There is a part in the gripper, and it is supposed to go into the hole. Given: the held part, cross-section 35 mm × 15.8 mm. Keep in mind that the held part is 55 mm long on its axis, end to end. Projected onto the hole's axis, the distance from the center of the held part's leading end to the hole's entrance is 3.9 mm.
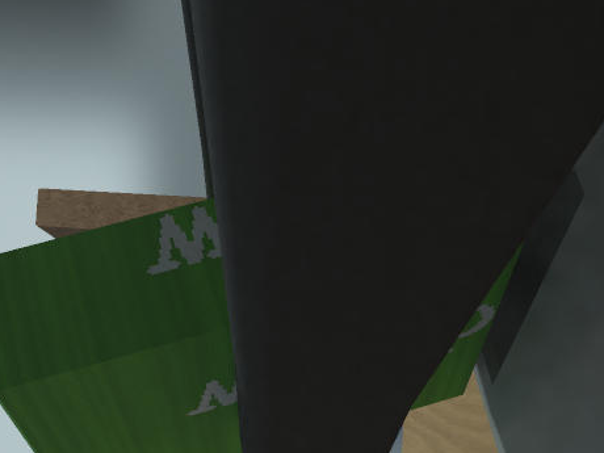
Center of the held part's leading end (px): [465, 277]
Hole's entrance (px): [506, 238]
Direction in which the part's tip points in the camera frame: [0.96, -0.27, 0.11]
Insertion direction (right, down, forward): [0.99, -0.13, 0.07]
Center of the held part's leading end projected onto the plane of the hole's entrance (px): [495, 273]

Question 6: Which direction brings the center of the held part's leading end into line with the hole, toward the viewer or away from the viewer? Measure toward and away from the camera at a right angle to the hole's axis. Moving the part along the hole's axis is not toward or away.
Toward

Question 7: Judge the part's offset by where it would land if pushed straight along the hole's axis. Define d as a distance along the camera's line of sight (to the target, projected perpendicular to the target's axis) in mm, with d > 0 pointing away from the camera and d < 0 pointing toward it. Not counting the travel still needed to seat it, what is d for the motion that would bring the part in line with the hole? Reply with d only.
-5

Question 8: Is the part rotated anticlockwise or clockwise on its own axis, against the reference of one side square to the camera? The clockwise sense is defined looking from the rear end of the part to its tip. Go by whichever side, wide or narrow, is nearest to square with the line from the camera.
Anticlockwise

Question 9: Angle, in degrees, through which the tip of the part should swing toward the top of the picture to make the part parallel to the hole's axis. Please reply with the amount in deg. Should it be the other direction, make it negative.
-8

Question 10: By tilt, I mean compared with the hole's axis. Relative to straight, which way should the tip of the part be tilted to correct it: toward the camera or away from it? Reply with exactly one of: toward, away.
toward

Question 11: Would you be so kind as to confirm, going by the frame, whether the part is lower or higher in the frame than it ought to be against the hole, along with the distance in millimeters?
Lower, 4 mm
